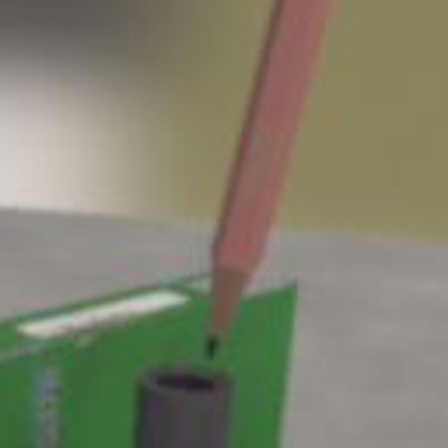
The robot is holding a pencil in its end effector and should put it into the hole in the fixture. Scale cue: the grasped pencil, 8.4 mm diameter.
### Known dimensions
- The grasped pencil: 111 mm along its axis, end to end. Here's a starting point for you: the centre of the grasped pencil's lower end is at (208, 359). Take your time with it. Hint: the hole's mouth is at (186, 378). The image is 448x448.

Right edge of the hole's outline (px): (217, 381)

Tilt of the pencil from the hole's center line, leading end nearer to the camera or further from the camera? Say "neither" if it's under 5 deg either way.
neither

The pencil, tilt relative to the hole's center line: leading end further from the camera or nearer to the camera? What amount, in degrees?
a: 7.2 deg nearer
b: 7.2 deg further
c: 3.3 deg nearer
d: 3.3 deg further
d
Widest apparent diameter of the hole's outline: 63 px
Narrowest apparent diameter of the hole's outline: 20 px

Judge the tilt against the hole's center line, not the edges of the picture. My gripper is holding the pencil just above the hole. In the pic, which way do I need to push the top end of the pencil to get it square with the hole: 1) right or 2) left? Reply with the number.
2
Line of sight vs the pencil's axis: 69.4 deg
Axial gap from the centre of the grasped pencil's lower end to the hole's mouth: 0 mm
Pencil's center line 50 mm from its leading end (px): (288, 57)

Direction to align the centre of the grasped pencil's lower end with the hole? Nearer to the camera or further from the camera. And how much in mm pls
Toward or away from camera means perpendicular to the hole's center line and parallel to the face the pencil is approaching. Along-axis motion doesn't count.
Nearer, 10 mm

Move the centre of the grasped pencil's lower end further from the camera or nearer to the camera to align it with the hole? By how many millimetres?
Nearer, 10 mm
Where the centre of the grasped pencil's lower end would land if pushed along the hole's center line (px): (208, 360)
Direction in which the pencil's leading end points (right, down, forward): [-0.20, 0.86, 0.47]
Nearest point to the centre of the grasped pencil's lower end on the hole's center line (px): (186, 377)
